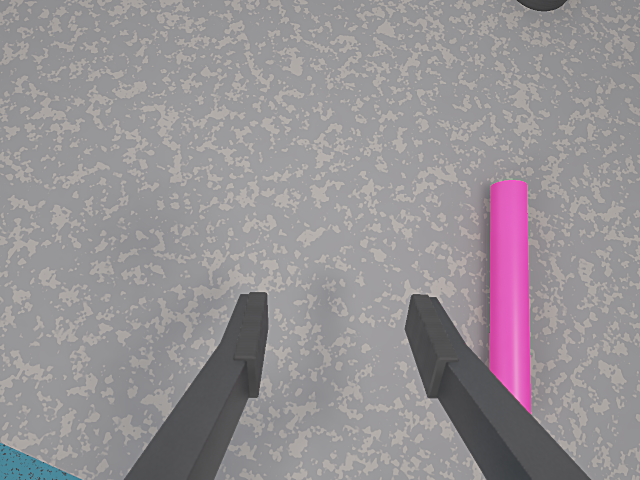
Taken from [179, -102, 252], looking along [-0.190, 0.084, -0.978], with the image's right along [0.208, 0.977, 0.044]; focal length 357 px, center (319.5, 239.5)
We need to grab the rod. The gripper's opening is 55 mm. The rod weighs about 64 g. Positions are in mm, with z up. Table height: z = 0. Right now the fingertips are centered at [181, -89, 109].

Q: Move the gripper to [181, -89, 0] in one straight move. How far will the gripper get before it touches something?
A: About 104 mm

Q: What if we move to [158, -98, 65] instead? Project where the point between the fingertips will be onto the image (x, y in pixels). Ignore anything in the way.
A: [304, 272]

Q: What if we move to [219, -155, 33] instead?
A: [225, 403]
